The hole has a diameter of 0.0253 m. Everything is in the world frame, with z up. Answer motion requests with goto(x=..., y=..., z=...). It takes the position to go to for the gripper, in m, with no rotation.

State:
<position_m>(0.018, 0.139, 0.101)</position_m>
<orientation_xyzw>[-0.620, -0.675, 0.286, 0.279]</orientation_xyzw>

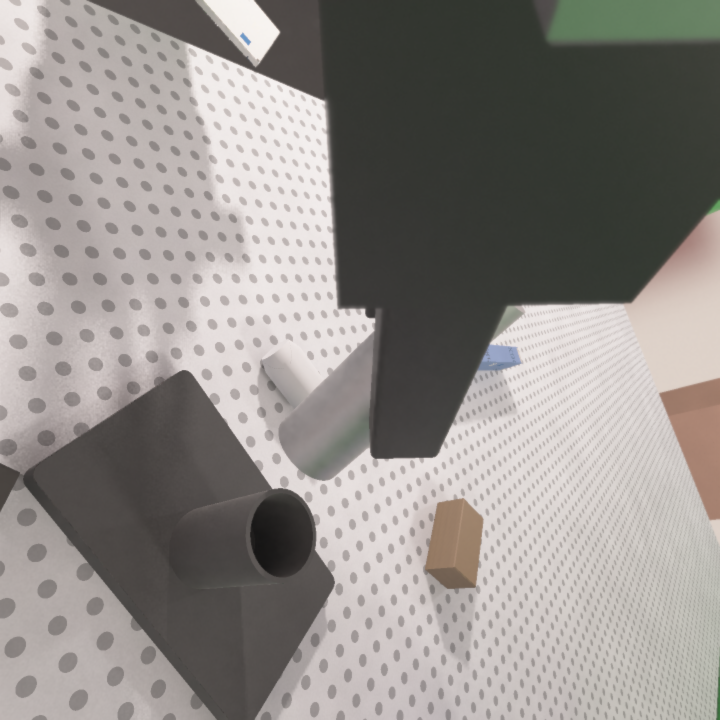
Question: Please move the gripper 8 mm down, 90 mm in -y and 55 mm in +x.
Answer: goto(x=0.073, y=0.049, z=0.093)

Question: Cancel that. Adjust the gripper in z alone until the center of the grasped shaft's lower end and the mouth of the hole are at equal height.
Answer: goto(x=0.018, y=0.139, z=0.089)

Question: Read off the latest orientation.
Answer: [-0.620, -0.675, 0.286, 0.279]
